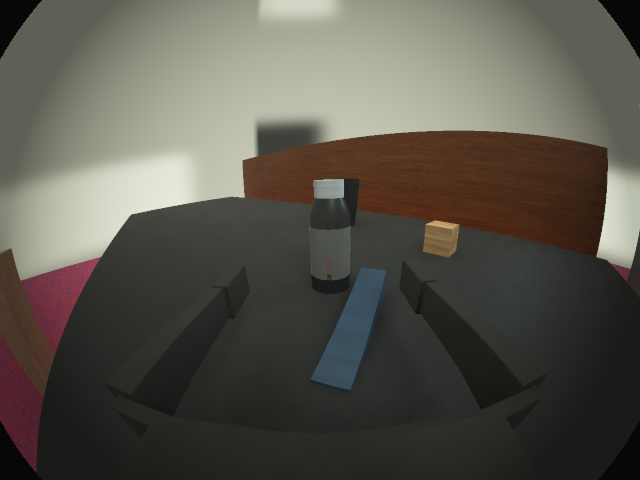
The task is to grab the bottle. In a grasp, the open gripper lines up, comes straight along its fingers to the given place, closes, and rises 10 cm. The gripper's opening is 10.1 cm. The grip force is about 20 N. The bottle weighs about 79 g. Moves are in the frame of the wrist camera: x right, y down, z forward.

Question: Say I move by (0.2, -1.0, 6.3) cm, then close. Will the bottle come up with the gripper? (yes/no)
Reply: no

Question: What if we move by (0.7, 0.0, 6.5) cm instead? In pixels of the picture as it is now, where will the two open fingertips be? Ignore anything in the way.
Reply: (276, 267) and (384, 264)

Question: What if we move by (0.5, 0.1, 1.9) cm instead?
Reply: (261, 275) and (397, 272)

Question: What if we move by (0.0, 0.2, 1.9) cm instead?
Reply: (255, 276) and (391, 273)

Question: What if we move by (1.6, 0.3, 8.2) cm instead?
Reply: (288, 268) and (388, 265)

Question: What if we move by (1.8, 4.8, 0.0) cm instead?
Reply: (277, 346) and (419, 338)

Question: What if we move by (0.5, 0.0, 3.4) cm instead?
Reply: (267, 271) and (392, 268)

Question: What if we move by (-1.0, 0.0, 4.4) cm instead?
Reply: (252, 269) and (371, 267)

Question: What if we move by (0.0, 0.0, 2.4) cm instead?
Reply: (257, 273) and (390, 270)
